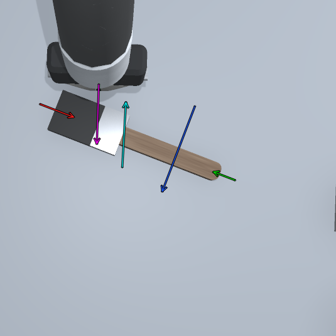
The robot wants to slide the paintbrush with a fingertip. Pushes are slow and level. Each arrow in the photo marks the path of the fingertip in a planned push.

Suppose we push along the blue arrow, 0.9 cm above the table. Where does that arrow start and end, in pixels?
From (194, 106) to (162, 191)

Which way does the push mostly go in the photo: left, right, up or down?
down

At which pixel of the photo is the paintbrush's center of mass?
(122, 136)

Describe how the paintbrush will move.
It slides, and turns clockwise by about 30° (seen from above).
